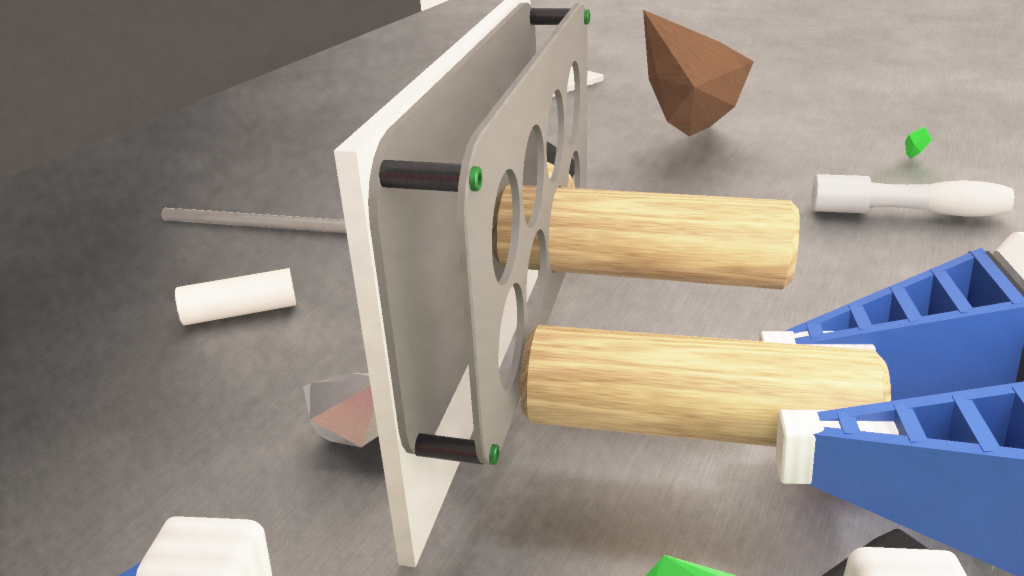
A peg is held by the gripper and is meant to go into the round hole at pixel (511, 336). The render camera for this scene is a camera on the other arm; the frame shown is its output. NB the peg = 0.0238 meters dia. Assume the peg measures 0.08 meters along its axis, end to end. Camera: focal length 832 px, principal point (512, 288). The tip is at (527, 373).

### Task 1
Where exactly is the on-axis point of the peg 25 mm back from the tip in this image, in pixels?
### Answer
(631, 382)
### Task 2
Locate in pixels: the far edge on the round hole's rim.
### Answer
(522, 338)
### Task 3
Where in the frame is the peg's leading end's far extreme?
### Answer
(534, 373)
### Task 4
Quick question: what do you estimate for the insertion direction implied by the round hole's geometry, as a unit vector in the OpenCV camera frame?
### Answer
[-0.97, -0.08, 0.22]
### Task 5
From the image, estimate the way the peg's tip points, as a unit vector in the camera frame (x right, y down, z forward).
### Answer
[-0.98, -0.06, 0.19]
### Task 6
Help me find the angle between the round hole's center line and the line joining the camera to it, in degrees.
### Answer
78
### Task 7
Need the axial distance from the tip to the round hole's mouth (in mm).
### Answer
2
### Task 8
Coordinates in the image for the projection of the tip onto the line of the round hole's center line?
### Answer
(518, 337)
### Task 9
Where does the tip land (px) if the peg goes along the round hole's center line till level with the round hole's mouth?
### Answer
(521, 372)
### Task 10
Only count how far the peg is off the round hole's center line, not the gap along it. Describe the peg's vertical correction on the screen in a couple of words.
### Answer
Move it up
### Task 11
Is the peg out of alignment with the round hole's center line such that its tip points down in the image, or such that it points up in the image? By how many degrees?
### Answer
1° down
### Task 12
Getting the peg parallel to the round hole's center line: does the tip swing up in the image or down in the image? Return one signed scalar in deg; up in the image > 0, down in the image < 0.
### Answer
1
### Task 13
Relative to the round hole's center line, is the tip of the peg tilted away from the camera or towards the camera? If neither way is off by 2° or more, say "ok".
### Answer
ok
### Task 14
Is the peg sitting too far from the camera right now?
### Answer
Yes
